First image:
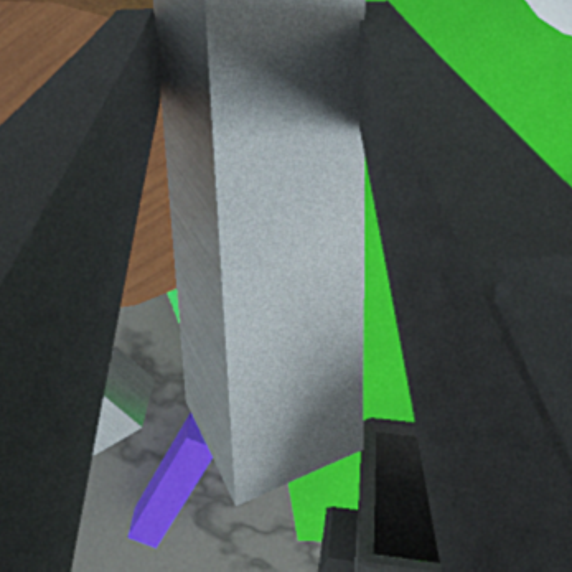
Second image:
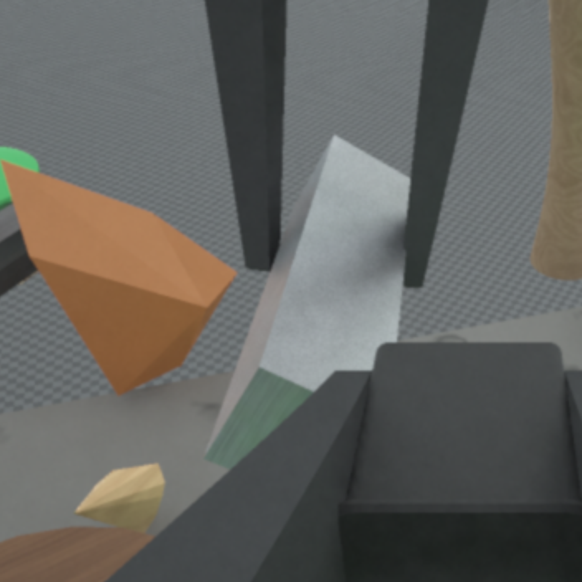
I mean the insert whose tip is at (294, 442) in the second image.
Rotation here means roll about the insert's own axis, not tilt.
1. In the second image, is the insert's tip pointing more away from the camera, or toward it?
toward
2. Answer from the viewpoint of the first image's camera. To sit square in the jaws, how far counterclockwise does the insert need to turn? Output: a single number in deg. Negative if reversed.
-25
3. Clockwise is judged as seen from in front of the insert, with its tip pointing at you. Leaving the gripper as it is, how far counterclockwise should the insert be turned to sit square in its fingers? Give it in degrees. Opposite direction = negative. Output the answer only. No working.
25
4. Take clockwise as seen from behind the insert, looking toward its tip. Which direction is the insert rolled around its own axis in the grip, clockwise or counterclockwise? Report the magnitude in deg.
25° counterclockwise
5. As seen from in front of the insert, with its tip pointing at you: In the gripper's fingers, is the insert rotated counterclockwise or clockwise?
clockwise
